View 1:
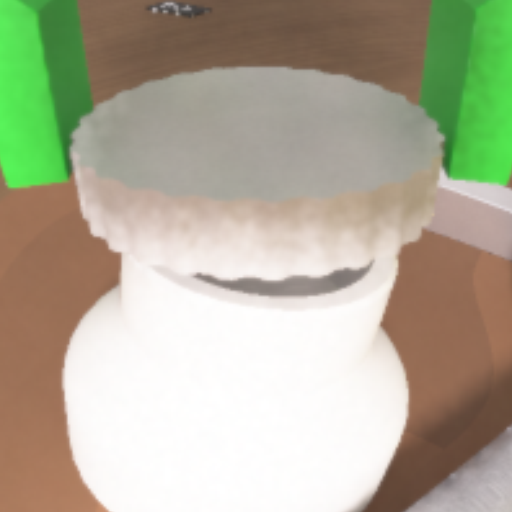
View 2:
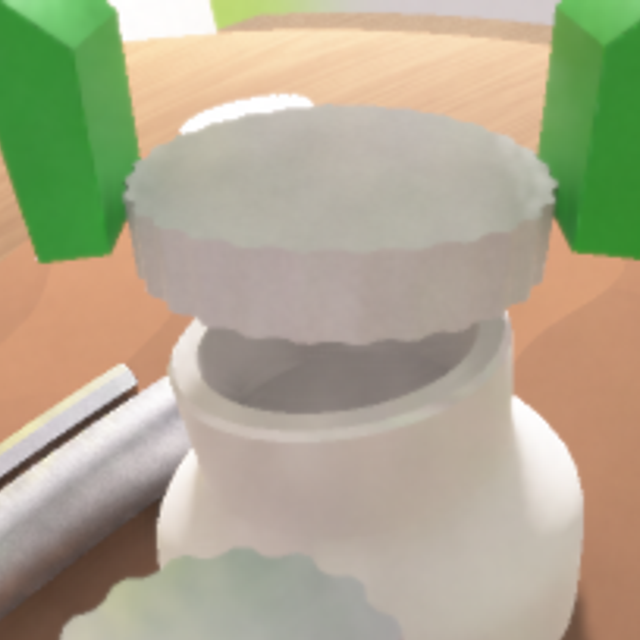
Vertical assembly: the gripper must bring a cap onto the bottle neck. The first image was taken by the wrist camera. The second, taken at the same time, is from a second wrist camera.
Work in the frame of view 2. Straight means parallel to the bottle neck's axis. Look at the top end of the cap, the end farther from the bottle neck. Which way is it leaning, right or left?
Right

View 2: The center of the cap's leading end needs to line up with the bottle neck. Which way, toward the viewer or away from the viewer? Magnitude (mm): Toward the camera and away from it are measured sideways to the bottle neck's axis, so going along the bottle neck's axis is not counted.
Toward, 4.7 mm

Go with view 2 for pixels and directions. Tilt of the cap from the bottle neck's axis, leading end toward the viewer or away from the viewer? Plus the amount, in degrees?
Away, 1°

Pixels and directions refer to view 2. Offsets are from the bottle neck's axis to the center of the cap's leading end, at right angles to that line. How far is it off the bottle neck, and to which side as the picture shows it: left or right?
2.8 mm to the right

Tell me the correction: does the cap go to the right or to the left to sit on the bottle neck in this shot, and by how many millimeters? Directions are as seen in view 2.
To the left, 2.8 millimeters
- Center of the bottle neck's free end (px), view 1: (262, 229)
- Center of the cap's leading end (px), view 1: (257, 184)
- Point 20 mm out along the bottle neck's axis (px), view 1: (280, 126)
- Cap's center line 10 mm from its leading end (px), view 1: (257, 127)
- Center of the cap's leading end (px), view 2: (340, 239)
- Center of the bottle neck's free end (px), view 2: (335, 328)
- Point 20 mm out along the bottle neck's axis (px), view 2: (310, 199)
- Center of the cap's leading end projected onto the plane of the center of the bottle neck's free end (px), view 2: (352, 309)
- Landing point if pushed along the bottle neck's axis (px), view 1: (248, 243)

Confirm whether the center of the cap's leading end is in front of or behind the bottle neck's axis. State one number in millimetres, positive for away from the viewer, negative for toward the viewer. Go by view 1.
-5.1

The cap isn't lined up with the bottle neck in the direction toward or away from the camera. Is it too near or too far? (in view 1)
Too near

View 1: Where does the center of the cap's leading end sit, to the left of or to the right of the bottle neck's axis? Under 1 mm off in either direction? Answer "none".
Left

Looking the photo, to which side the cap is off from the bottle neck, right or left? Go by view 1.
Left
